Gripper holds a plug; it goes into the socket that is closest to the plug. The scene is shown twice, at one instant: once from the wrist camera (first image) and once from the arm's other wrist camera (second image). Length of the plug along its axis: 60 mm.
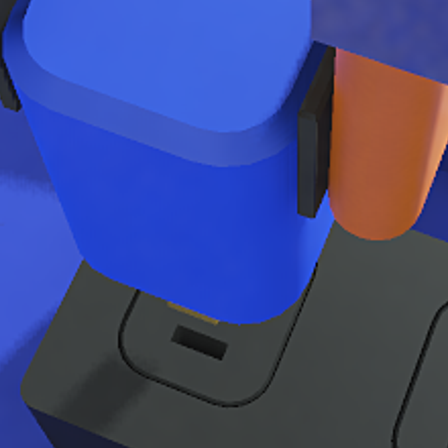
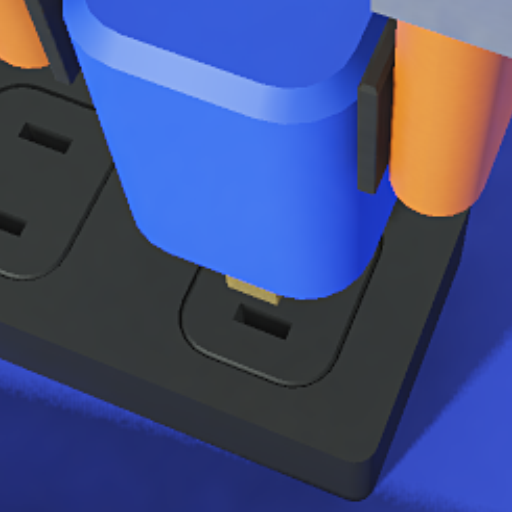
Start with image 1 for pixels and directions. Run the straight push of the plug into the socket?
Yes. It's lined up and straight, so push it straight in.
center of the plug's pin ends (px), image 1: (215, 265)
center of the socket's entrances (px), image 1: (219, 298)
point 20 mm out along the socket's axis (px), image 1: (210, 239)
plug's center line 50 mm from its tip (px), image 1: (186, 65)
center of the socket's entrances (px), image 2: (282, 276)
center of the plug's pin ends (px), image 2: (276, 244)
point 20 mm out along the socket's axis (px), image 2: (274, 215)
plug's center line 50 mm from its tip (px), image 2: (249, 26)
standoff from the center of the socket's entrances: 11.4 mm
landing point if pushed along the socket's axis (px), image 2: (281, 277)
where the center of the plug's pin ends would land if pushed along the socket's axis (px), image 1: (220, 297)
